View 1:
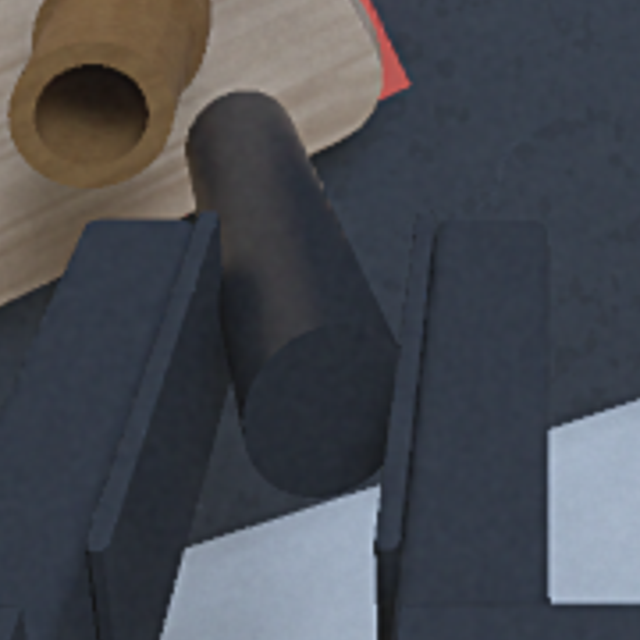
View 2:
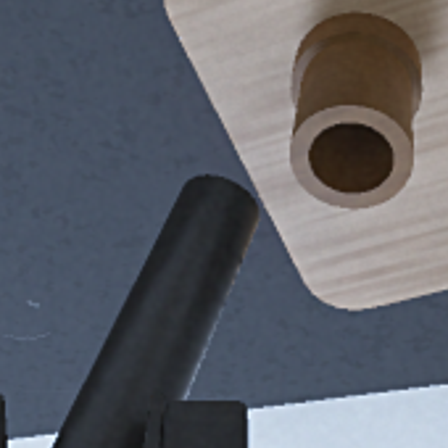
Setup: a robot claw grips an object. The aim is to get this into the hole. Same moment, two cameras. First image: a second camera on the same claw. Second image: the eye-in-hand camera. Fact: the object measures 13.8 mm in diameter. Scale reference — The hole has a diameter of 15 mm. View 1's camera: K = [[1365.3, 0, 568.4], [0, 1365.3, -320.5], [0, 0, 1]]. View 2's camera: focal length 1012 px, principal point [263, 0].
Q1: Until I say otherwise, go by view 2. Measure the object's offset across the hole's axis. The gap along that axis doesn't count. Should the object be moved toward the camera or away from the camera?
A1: toward the camera
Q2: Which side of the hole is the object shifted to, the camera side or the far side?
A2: The far side, 4.1 mm.
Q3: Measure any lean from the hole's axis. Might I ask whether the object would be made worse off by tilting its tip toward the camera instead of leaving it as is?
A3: Yes
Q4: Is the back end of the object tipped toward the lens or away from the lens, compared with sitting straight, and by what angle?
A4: Away from the lens, 11.9°
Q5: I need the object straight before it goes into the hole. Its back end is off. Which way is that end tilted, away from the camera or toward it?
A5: Away from the camera.
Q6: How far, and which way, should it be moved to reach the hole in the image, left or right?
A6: 20.6 mm right
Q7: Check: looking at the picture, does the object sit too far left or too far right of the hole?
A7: Too far left
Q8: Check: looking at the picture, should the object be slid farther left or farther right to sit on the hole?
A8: Farther right
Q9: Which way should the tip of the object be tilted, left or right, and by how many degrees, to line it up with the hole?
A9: Left, 9.4 degrees
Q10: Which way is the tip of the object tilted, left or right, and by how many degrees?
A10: Right, 9.4 degrees
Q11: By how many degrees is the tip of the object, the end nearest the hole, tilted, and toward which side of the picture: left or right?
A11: 9.4° to the right
